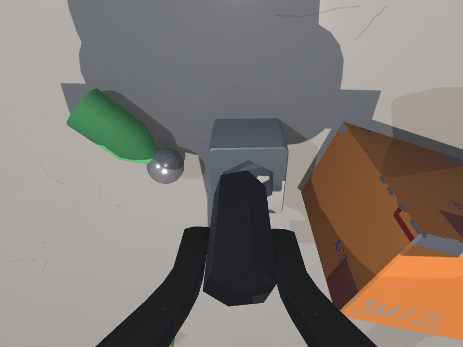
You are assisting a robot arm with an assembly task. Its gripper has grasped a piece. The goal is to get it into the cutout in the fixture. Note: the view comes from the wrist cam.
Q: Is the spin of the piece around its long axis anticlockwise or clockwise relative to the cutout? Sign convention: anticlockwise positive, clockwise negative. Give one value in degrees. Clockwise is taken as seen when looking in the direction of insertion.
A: -18
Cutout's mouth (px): (248, 183)
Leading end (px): (239, 190)
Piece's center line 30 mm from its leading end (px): (239, 260)
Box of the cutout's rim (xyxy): [222, 161, 273, 204]
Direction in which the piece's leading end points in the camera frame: [0.02, -0.58, 0.81]
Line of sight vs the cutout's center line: 38°
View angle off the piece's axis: 39°
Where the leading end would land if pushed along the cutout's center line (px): (239, 186)
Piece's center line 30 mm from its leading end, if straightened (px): (239, 260)
